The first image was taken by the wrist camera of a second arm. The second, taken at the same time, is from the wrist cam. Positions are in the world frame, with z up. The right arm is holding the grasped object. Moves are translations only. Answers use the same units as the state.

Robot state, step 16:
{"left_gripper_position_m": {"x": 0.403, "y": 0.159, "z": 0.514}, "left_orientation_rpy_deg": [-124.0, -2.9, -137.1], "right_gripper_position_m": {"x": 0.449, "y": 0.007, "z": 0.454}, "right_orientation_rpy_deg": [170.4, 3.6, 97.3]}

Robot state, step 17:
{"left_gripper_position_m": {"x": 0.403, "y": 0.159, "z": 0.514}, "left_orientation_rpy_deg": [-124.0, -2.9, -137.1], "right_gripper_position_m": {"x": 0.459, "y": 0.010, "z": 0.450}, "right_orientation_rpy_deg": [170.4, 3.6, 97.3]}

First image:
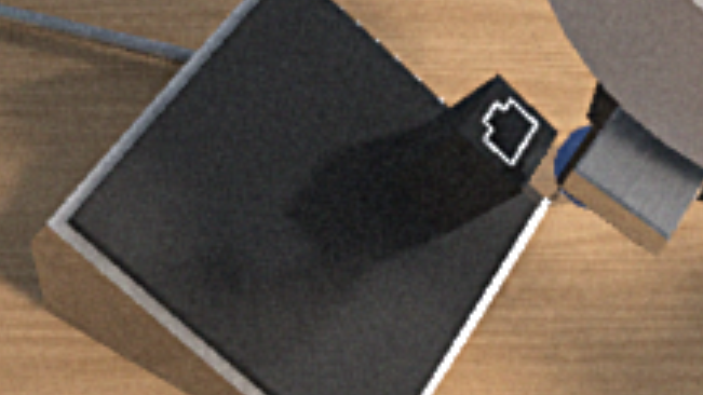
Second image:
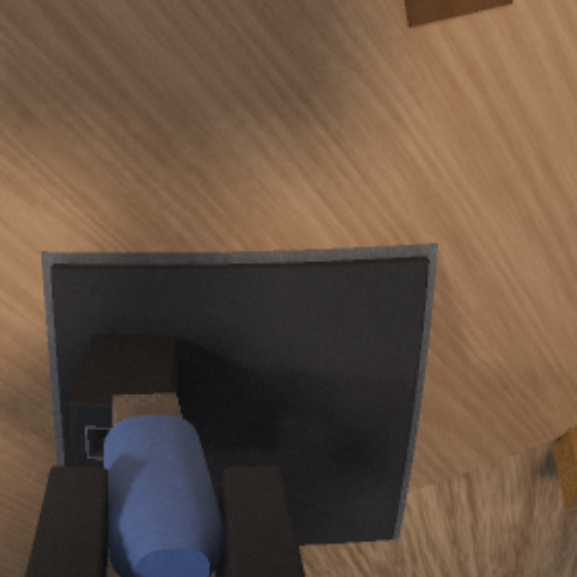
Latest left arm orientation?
[-124.0, -2.9, -137.1]
